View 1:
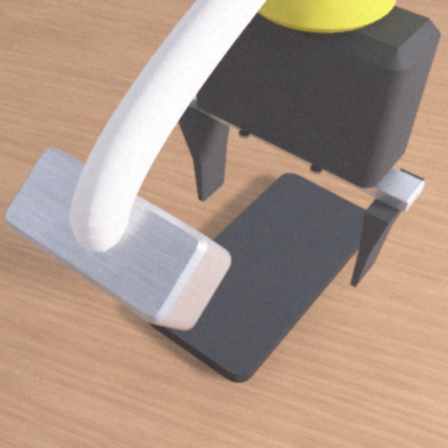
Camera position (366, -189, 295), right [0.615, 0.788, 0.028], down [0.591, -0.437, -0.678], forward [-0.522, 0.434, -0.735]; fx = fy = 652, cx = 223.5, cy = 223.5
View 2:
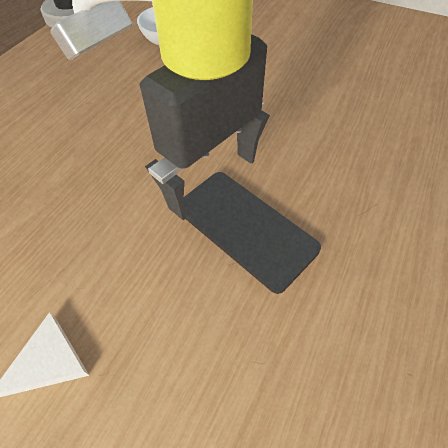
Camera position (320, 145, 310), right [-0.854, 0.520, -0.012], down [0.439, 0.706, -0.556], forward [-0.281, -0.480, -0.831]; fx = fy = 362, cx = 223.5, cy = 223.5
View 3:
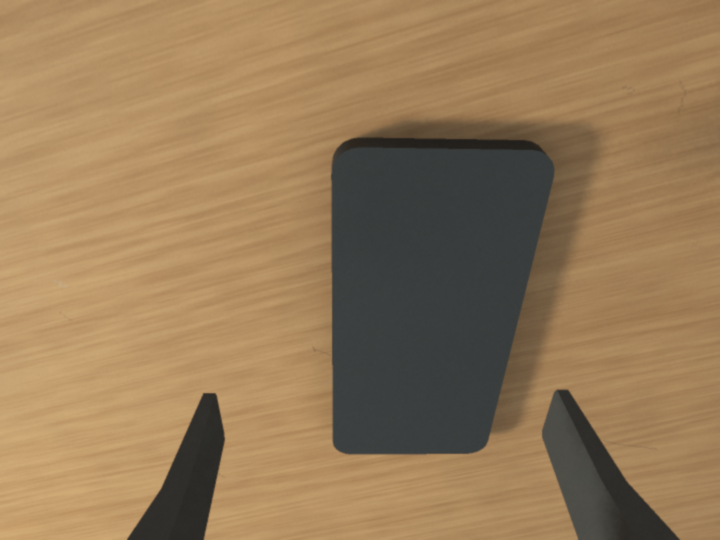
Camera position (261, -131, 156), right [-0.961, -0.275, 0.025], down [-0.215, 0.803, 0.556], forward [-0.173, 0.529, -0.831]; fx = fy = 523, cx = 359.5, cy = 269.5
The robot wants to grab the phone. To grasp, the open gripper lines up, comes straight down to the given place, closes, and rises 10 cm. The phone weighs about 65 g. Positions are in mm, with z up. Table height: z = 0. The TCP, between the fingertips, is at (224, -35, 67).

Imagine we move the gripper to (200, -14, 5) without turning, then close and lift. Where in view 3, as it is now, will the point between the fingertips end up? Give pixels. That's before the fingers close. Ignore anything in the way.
(420, 331)

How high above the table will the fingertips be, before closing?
5 mm

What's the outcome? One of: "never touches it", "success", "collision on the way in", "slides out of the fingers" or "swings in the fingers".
success
